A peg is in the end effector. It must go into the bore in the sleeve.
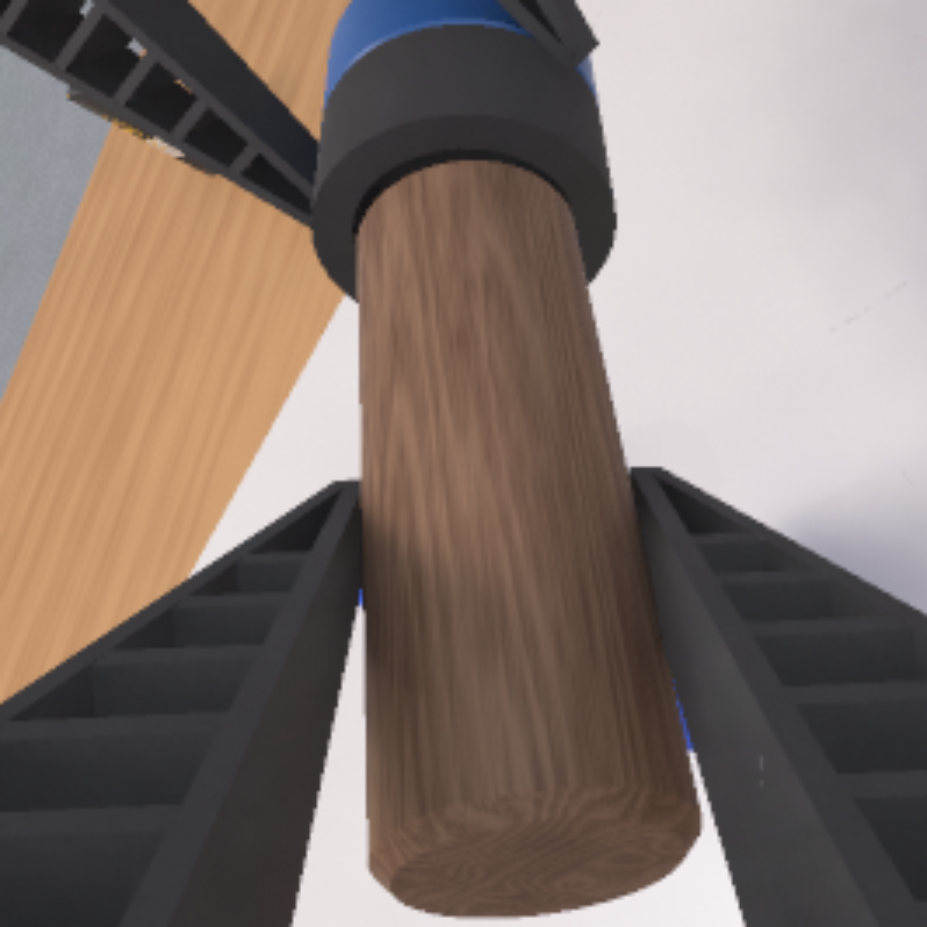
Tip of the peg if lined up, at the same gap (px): (465, 269)
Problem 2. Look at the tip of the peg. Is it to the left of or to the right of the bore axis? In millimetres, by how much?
0 mm
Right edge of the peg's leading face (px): (559, 228)
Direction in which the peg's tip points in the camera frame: [-0.10, -0.71, 0.70]
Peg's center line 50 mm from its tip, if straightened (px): (474, 537)
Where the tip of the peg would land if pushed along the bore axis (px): (464, 199)
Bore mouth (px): (464, 234)
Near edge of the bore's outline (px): (462, 148)
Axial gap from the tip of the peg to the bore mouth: 8 mm
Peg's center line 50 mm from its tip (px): (500, 532)
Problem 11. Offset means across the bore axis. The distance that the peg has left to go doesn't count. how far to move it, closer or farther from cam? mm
farther, 7 mm
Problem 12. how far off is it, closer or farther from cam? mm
closer, 7 mm
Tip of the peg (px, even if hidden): (465, 234)
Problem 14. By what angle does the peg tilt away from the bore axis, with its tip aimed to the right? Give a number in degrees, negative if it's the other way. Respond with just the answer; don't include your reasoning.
-3
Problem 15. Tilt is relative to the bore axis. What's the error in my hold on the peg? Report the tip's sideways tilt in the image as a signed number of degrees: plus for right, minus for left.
-3°
